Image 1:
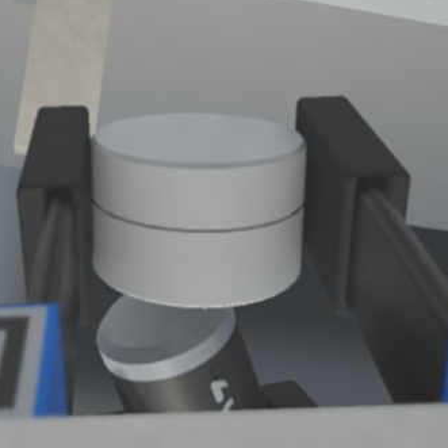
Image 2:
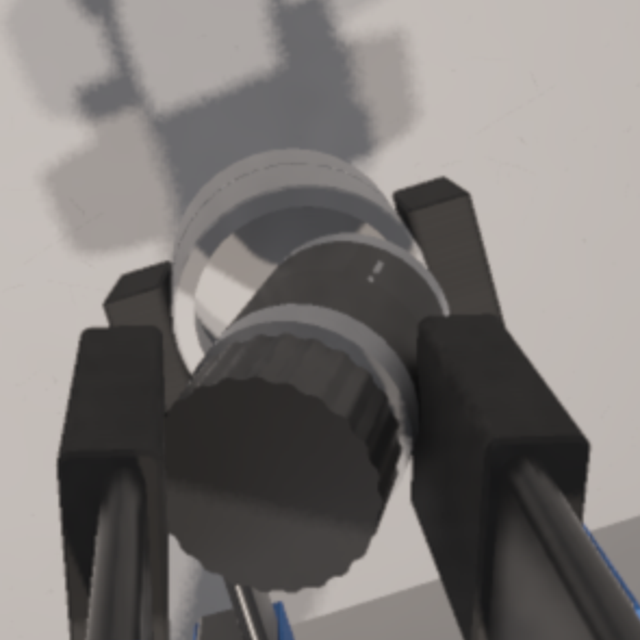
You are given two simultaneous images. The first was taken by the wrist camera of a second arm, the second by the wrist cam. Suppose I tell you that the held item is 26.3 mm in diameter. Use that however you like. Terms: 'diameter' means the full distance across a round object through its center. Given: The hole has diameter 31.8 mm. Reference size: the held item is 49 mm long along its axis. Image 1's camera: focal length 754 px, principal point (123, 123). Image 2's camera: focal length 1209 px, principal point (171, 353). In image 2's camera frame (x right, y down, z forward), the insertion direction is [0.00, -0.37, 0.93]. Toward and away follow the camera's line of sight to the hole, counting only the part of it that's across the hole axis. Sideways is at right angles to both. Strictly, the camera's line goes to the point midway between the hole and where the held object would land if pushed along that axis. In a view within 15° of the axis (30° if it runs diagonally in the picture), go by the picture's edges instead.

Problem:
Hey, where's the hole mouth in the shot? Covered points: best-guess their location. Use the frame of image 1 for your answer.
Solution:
(195, 261)
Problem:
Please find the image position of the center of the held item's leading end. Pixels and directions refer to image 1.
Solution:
(158, 308)
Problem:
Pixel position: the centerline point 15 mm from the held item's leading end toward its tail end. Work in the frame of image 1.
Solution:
(183, 372)
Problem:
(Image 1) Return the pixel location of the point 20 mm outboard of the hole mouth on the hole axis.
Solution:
(193, 359)
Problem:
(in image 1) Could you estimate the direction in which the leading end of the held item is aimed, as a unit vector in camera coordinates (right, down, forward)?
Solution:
[-0.33, -0.90, -0.30]
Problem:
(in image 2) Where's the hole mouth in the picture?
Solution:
(302, 312)
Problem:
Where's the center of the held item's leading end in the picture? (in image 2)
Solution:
(355, 321)
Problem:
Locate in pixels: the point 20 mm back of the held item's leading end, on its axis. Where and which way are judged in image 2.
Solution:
(323, 377)
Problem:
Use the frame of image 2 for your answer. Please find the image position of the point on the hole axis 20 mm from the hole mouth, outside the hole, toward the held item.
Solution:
(318, 364)
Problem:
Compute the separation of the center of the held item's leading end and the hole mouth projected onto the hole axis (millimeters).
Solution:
10 mm
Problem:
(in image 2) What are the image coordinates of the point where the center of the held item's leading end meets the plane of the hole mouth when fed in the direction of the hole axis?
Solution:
(346, 298)
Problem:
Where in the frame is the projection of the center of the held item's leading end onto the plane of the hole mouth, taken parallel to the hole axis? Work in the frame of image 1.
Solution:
(159, 261)
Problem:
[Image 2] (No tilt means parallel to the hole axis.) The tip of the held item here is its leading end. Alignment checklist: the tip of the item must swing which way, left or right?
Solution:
left
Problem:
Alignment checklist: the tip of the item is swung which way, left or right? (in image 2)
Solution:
right
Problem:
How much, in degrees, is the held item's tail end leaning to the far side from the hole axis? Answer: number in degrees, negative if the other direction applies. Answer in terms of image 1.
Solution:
7
